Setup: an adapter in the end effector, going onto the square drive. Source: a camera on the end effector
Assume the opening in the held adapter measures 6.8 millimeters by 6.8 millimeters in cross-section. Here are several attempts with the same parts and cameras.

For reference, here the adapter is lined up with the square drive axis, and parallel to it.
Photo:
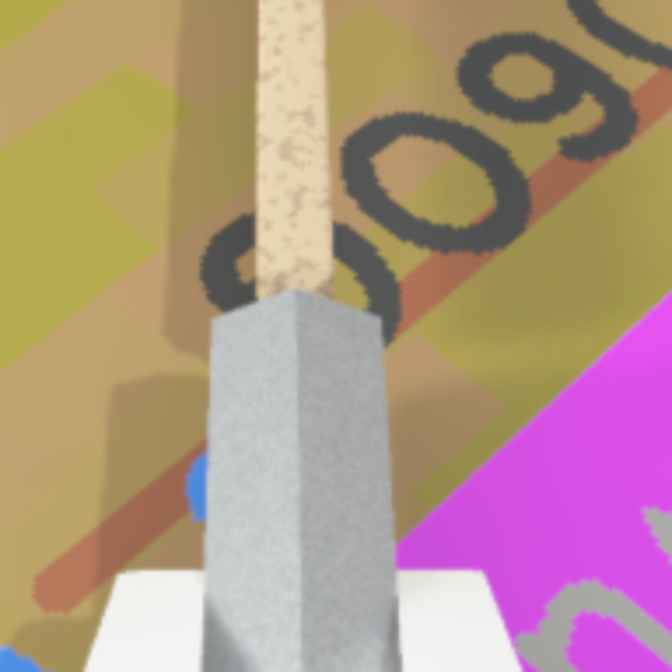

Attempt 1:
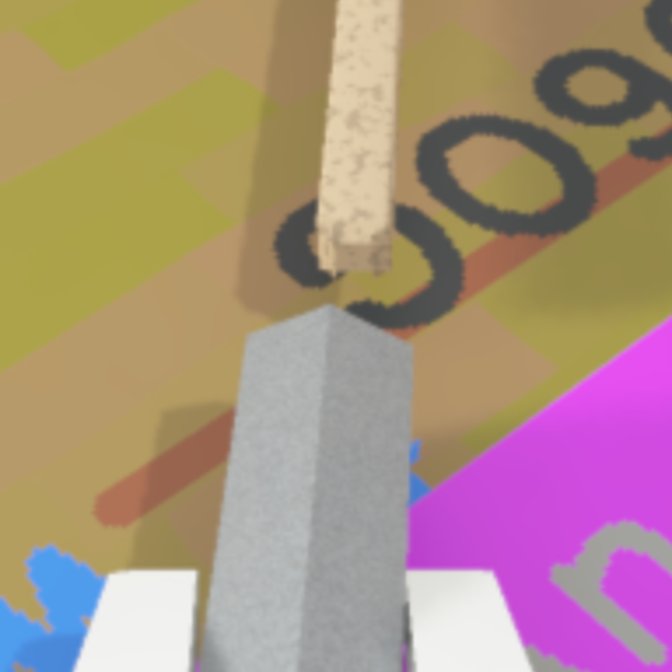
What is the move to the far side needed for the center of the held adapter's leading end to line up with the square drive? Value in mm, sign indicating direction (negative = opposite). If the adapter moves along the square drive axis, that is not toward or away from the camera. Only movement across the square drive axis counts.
-1.2
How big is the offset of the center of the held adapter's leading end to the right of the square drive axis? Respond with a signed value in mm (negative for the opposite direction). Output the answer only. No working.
-1.2
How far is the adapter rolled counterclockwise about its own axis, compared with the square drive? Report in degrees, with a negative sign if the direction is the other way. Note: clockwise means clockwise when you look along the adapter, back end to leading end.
-2.7
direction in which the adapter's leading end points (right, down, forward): [0.11, -0.50, 0.86]
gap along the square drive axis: 12.4 mm
